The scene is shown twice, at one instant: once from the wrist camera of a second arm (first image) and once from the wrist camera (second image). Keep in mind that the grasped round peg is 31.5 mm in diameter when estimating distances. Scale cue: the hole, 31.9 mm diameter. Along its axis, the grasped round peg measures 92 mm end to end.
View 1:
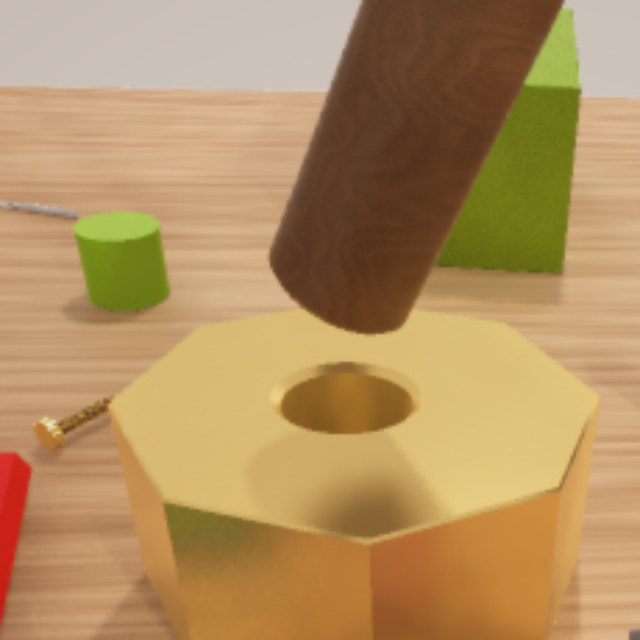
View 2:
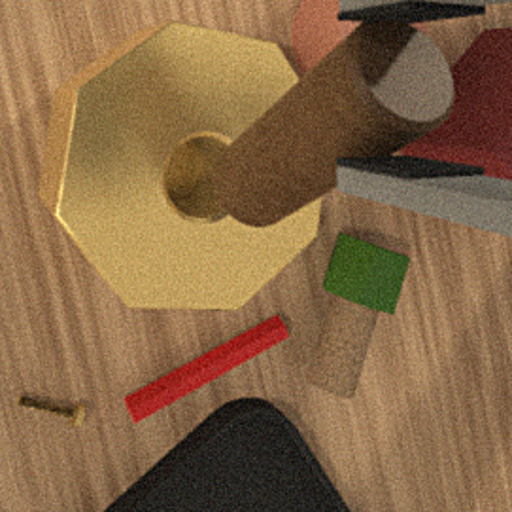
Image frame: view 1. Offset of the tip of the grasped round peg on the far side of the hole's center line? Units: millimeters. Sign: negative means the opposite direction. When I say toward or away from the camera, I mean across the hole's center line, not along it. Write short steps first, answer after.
View 1: leading end at (336, 292), hole at (346, 396)
View 2: leading end at (252, 184), hole at (206, 177)
Let g be the gap along the axis, d the offset away from view 1's camera, and s the offset to the right in view 1
s ≈ -1.0 mm
In view 1 it looks 21.6 mm out along the axis: 0.89 g + 0.46 d = 21.6
In view 2 it looks 16.3 mm out along the axis: 0.38 g - 0.76 d - 0.52 s = 16.3
Solving: g = 27.8 mm, d = -6.9 mm
Final answer: -6.9

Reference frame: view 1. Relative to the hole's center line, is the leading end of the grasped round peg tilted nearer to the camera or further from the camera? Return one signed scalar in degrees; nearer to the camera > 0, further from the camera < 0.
-8

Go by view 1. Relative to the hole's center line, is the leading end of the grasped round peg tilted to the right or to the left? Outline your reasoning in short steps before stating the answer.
Leading end at (336, 292)
50 mm back along its center line: (437, 59)
If it were straight, that would be at (322, 18)
The difference has a component of 112.6 px to the right
At about 5.54 px/mm, that's 112.6 / 5.54 = 20.3 mm
Its rear end leans asin(20.3 / 50) = 24° that way, so its leading end points to the left
Final answer: left

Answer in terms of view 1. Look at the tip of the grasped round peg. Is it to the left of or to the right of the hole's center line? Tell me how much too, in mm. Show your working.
Leading end at (336, 292), hole at (346, 396)
Gap along the axis ≈ 27.8 mm
Pushed straight in, it lands at (343, 410)
Its miss has a component of 4.4 px to the left
Scale that way ≈ 4.26 px/mm
Offset = 4.4 / 4.26 = 1.0 mm
Final answer: left, 1.0 mm
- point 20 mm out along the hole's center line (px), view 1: (342, 314)
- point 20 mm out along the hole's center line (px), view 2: (226, 184)
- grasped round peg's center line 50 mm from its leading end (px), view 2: (322, 132)
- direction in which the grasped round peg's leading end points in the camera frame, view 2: [-0.39, 0.43, 0.81]
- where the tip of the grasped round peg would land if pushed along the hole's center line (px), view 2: (221, 175)

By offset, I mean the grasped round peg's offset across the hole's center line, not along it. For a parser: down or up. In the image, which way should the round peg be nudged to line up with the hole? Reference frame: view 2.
down

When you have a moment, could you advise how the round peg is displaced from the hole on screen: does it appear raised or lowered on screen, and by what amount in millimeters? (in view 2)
Raised, 2.8 mm

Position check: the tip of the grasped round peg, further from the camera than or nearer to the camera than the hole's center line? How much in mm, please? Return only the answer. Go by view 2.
further, 6.1 mm

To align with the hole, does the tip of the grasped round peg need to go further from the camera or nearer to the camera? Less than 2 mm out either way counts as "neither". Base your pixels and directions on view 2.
nearer
